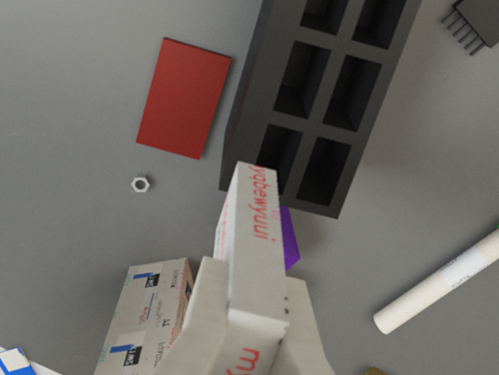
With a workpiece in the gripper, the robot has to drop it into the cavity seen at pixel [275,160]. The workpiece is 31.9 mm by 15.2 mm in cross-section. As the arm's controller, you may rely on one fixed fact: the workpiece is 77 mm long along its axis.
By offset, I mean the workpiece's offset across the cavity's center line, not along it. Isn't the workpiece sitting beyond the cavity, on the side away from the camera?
No
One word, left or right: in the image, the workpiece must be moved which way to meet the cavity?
right
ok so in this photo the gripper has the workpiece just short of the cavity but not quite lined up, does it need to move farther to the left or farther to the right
farther to the right
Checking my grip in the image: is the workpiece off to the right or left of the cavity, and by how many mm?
Left, 13.4 mm
